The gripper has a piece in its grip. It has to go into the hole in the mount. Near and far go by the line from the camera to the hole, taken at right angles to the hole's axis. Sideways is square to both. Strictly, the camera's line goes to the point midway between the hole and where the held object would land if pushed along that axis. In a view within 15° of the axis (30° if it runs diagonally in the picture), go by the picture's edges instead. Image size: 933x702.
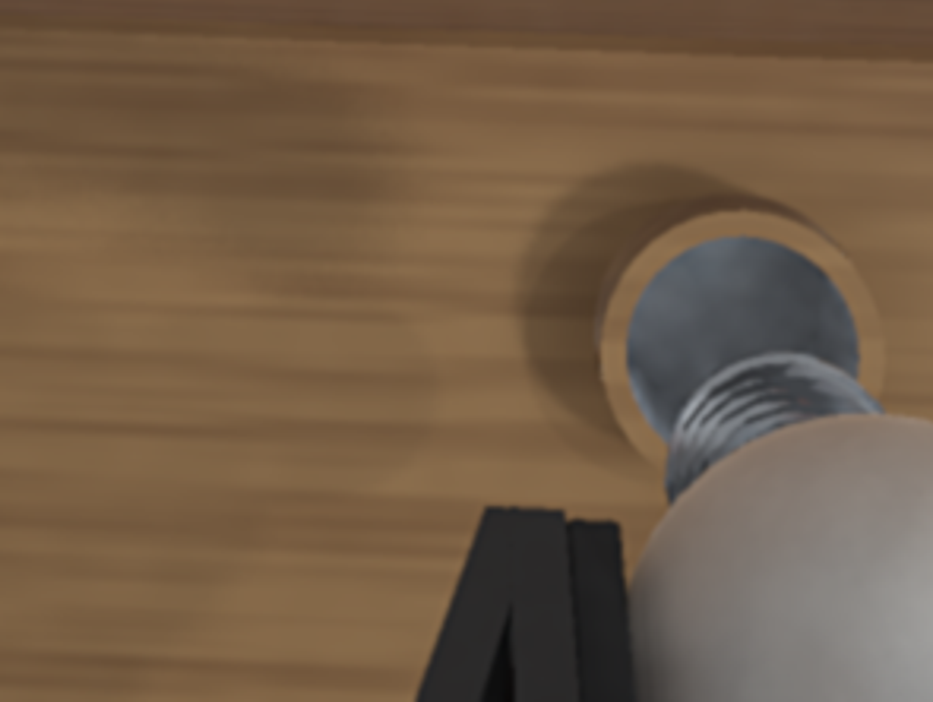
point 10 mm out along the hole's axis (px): (770, 414)
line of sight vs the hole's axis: 19°
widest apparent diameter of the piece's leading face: 237 px
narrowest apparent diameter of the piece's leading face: 228 px
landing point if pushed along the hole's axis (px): (731, 357)
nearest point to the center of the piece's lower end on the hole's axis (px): (793, 463)
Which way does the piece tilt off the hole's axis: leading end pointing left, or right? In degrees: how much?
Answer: 0°
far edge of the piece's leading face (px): (830, 575)
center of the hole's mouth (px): (742, 354)
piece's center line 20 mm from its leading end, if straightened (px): (862, 650)
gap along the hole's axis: 17.2 mm
